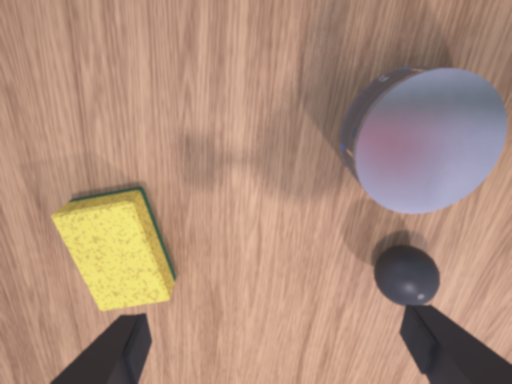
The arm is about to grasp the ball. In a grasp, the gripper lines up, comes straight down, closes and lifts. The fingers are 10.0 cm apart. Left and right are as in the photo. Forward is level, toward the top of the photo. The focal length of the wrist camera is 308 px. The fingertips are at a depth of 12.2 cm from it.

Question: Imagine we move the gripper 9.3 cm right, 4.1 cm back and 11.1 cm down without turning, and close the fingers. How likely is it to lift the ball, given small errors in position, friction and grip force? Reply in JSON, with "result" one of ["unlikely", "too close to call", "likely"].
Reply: {"result": "too close to call"}

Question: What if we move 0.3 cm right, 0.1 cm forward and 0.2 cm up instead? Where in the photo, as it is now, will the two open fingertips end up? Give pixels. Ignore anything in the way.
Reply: (154, 329) and (412, 320)
